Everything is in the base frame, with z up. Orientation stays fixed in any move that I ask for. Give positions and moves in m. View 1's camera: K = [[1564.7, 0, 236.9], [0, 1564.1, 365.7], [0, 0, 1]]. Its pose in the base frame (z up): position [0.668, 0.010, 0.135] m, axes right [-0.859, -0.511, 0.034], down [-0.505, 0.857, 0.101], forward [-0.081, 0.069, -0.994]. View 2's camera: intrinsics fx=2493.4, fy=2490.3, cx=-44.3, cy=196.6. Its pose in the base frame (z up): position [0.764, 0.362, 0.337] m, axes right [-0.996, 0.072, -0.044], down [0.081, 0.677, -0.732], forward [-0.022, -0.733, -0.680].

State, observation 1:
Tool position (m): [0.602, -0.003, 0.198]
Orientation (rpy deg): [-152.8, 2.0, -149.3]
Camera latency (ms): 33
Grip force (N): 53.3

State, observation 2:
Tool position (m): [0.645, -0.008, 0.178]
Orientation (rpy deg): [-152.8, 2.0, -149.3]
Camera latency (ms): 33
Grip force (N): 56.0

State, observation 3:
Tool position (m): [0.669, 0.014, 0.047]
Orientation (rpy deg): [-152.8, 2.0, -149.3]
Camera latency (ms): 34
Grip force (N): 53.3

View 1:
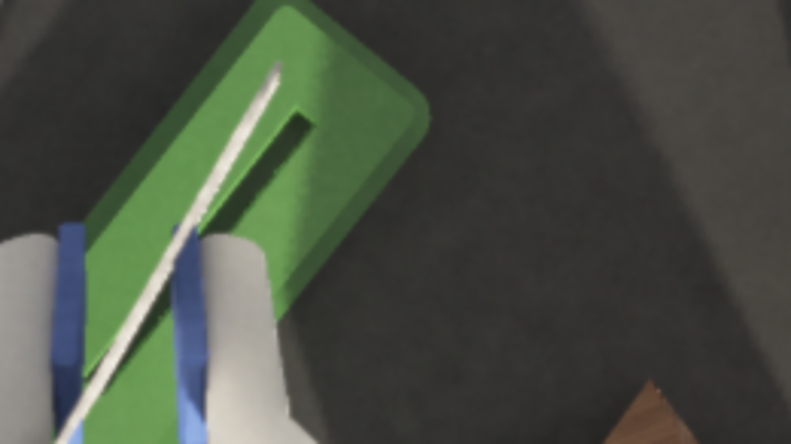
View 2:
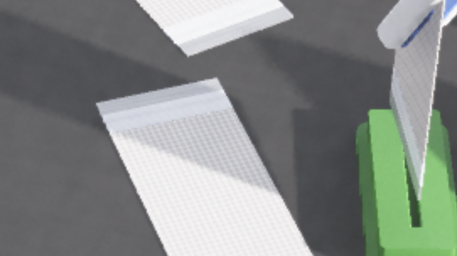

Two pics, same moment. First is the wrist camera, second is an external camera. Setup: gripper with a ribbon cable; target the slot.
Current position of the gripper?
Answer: [0.669, 0.014, 0.047]
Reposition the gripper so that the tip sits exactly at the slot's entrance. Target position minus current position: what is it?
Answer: [-0.002, 0.001, -0.006]
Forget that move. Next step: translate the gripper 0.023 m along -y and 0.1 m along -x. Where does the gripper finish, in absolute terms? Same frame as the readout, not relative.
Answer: [0.569, -0.009, 0.047]
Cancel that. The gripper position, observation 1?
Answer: [0.602, -0.003, 0.198]
